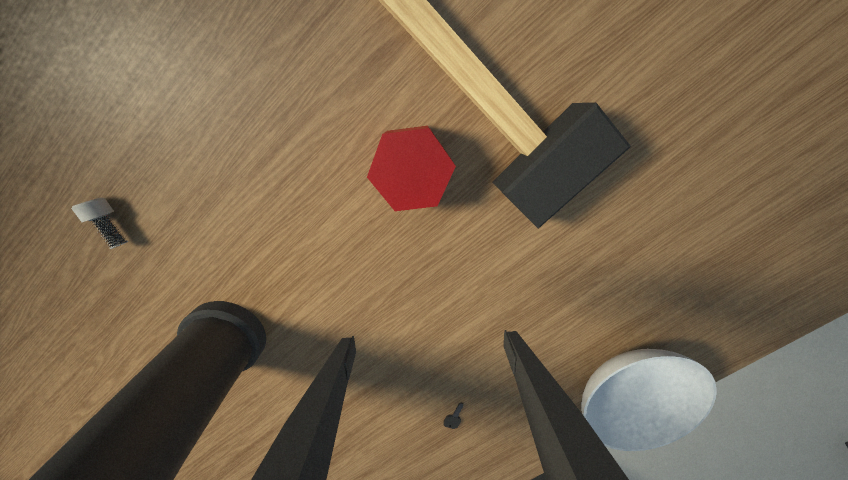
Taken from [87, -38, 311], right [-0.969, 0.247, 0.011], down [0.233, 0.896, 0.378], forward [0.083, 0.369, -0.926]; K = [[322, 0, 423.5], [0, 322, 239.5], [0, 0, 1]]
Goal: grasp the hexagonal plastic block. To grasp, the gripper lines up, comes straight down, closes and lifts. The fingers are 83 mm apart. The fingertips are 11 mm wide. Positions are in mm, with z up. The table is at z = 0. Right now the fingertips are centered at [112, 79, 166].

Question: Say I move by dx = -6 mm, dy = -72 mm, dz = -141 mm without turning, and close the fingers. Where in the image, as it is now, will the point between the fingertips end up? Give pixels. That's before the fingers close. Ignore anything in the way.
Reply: [412, 168]

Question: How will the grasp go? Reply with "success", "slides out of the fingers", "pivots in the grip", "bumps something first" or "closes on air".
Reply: success
